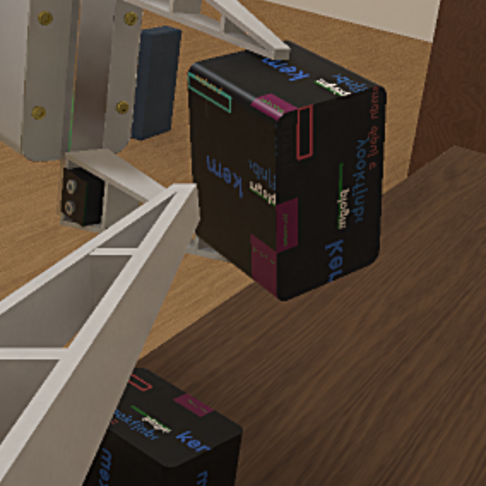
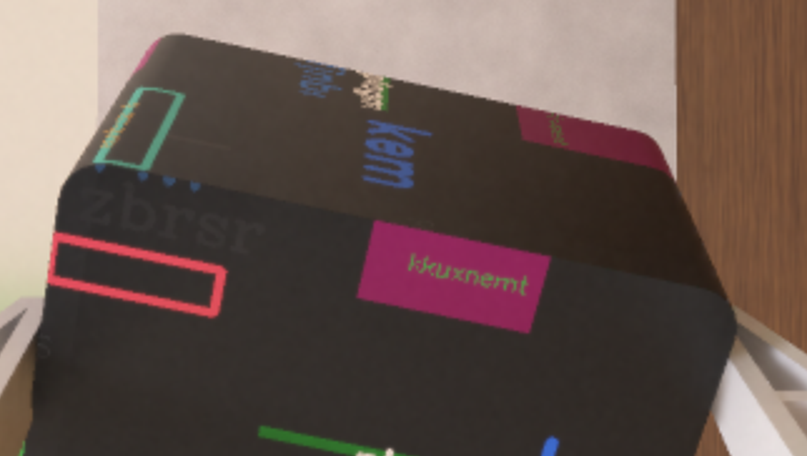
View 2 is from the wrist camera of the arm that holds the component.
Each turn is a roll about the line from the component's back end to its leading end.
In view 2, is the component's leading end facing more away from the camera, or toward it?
away

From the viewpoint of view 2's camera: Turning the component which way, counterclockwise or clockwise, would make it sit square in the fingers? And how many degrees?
counterclockwise, 12°
